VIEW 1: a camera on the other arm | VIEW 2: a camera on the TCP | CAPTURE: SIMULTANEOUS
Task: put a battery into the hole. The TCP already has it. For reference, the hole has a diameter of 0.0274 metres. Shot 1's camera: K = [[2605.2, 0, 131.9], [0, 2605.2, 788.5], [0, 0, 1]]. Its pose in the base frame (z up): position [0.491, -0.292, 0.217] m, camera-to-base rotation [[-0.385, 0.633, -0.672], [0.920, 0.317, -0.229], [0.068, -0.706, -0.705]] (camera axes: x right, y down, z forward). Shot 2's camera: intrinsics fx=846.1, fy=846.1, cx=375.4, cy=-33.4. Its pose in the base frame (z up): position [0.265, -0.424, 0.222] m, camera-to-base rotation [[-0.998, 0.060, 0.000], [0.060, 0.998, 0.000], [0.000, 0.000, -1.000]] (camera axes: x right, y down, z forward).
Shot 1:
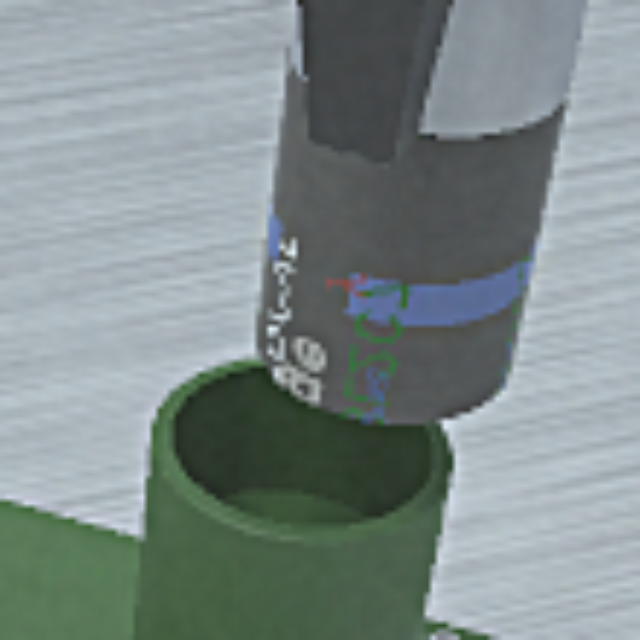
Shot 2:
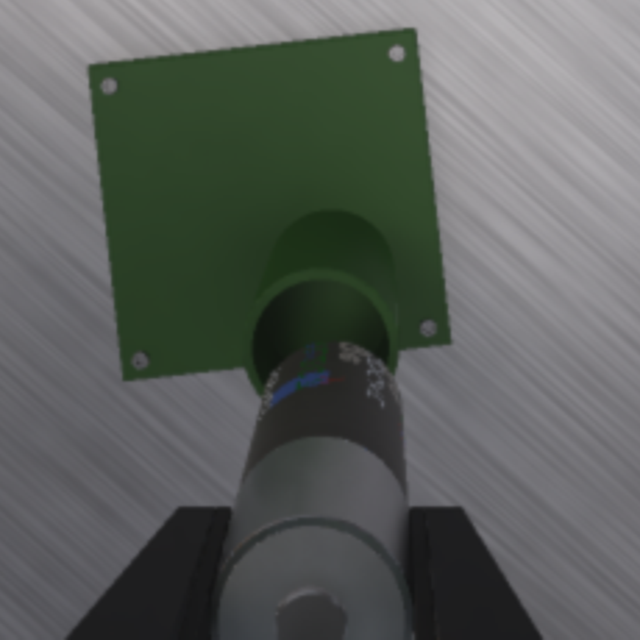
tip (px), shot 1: (383, 348)
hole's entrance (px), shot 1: (302, 442)
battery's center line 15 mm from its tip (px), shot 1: (404, 219)
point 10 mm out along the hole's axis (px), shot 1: (313, 363)
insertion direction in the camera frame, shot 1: [-0.07, 0.71, 0.70]
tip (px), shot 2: (332, 410)
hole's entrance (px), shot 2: (320, 348)
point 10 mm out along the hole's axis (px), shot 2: (317, 372)
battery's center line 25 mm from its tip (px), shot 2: (323, 495)
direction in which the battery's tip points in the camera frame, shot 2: [0.00, 0.00, 1.00]
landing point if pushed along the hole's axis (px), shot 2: (335, 378)
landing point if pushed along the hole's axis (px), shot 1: (367, 446)

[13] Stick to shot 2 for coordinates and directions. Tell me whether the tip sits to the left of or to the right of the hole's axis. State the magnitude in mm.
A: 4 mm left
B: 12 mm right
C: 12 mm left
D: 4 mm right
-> D

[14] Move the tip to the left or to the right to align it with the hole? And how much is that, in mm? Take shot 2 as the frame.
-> 4 mm left

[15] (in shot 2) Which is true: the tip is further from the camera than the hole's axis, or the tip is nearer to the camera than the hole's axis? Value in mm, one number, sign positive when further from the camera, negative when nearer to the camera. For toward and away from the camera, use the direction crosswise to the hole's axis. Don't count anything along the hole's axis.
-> 6

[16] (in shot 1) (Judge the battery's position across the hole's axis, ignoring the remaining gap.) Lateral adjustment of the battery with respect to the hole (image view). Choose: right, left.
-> Left

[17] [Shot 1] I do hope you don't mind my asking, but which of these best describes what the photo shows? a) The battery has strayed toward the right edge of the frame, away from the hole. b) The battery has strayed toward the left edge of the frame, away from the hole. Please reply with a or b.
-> a
